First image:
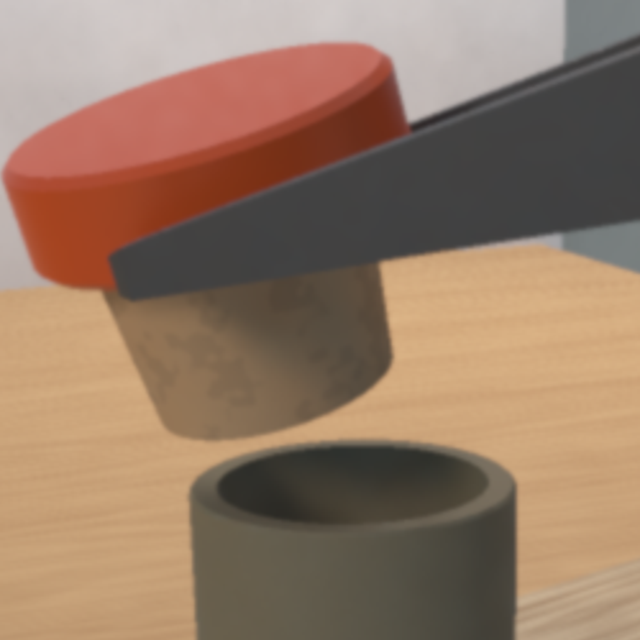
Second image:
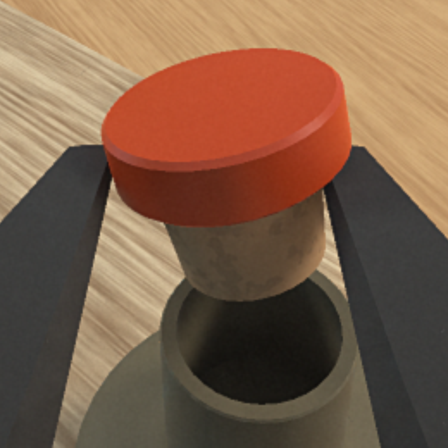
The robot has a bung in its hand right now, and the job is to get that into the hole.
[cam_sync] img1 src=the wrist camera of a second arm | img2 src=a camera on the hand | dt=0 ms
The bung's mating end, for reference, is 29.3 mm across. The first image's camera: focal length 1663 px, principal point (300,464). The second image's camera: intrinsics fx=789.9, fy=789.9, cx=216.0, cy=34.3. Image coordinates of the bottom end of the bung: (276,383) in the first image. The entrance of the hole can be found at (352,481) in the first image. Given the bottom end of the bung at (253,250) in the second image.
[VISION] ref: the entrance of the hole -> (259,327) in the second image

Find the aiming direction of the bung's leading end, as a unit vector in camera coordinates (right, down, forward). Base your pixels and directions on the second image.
[0.20, 0.91, 0.36]
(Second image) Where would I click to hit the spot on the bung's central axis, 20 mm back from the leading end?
(232,155)
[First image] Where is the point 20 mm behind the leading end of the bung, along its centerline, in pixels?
(224,210)
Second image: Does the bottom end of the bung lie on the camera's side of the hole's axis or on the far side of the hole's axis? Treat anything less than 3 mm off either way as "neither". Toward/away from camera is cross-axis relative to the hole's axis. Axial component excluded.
Far side
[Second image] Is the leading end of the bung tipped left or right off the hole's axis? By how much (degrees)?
12° right
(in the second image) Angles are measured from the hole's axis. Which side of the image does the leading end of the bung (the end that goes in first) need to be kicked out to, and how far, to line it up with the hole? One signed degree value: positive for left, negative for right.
12°
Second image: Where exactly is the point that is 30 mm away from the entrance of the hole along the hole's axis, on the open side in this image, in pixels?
(264,206)
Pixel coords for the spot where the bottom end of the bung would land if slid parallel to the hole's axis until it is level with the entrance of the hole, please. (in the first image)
(279,481)
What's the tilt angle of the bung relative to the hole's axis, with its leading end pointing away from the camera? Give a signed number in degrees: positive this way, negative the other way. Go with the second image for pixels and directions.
-10
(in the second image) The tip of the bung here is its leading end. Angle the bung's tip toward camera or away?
away
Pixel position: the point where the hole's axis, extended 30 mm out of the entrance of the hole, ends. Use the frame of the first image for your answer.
(345,207)
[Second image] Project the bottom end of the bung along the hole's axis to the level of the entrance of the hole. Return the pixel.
(252,291)
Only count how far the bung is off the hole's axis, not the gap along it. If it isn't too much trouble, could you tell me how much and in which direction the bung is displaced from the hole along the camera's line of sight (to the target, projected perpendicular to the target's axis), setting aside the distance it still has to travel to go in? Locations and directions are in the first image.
0.9 mm away from the camera
